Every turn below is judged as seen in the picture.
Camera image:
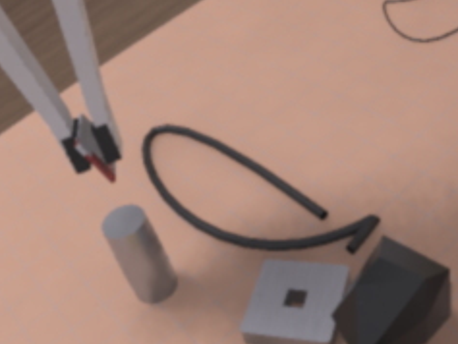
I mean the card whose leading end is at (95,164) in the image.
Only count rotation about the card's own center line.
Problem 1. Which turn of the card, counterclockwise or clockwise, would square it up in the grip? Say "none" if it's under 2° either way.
Clockwise
